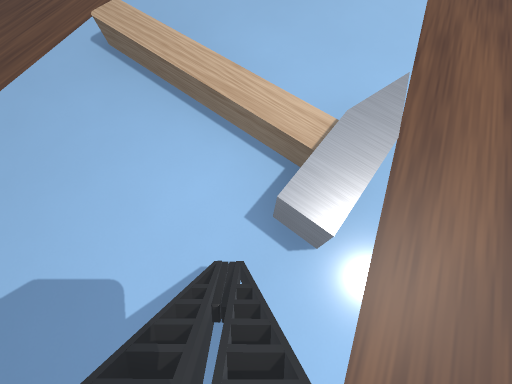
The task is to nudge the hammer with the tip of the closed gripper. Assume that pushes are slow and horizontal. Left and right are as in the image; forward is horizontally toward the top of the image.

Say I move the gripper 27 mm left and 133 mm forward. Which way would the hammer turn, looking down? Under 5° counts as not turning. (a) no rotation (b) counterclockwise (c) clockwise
c

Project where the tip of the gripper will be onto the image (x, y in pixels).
[196, 41]

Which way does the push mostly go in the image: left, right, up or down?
up

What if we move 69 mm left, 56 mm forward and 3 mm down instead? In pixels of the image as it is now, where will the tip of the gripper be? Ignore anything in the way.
[95, 148]

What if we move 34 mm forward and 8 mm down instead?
[234, 193]
